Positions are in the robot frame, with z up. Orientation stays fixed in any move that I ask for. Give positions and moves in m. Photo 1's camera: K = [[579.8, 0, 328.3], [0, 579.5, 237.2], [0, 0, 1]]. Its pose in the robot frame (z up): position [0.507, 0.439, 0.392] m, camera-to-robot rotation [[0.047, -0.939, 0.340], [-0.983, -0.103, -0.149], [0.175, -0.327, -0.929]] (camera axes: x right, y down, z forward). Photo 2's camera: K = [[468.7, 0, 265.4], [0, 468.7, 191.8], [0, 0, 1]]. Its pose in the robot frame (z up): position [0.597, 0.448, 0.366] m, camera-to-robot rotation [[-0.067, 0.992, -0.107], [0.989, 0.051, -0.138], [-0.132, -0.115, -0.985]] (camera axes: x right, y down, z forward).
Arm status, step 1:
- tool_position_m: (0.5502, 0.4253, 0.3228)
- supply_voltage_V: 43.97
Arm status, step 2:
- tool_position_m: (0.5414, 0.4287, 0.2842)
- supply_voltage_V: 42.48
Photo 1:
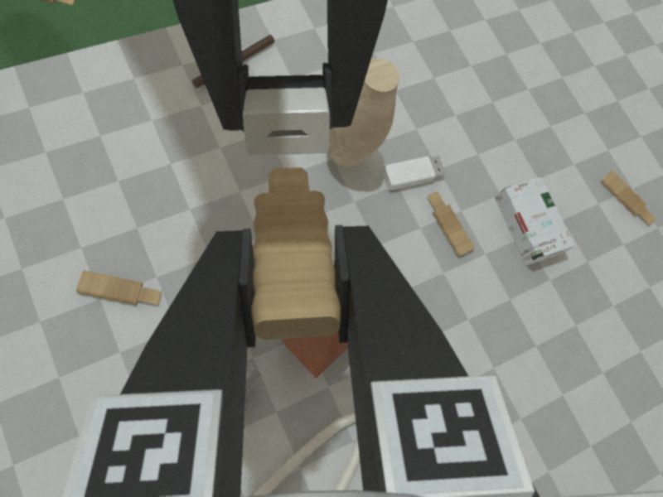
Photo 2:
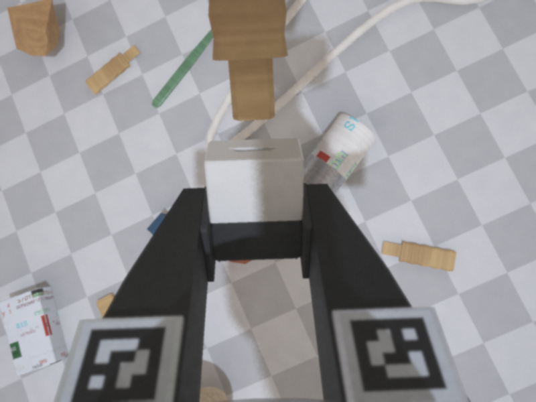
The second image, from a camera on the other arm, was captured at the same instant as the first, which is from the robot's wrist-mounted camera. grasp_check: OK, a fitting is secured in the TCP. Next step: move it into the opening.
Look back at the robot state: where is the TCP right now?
(0.5414, 0.4287, 0.2842)

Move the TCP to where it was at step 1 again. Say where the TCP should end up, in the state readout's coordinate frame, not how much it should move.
(0.5502, 0.4253, 0.3228)
